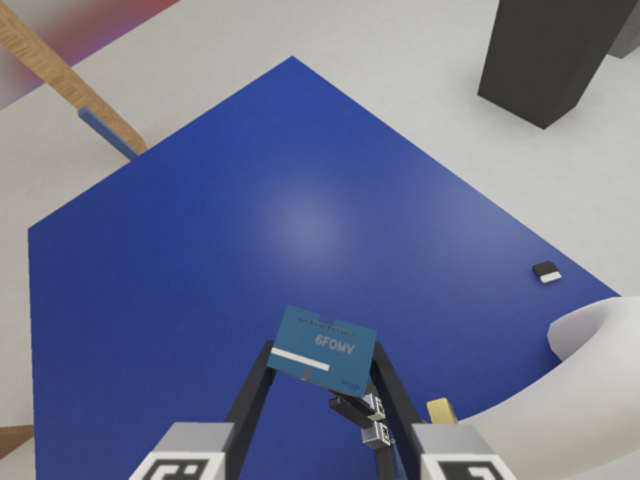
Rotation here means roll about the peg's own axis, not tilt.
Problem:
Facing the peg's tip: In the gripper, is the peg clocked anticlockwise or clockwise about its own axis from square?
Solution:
anticlockwise

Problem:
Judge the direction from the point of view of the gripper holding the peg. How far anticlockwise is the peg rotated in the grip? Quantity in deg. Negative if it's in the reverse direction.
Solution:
-16

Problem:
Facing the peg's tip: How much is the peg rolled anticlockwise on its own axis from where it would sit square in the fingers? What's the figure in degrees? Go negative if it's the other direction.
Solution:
+16
